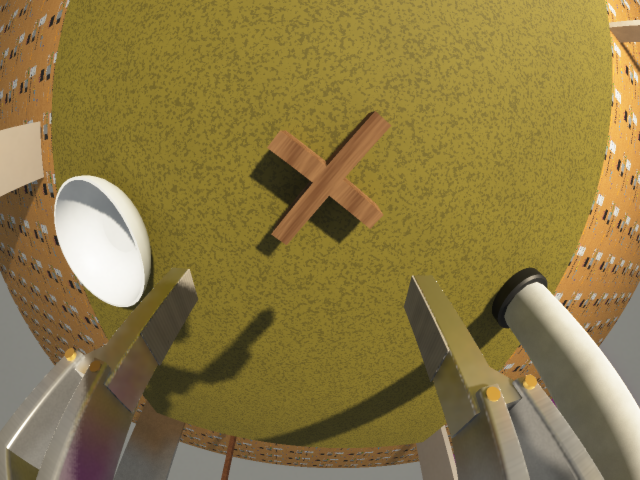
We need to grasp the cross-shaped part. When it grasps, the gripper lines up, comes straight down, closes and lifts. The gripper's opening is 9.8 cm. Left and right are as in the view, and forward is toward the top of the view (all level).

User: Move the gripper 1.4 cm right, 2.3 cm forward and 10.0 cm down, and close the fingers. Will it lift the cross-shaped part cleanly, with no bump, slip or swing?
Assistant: Yes

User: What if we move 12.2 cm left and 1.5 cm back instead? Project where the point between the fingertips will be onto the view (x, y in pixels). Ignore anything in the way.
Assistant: (108, 295)

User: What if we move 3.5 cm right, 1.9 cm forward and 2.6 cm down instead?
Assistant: (372, 226)

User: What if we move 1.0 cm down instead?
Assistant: (298, 278)
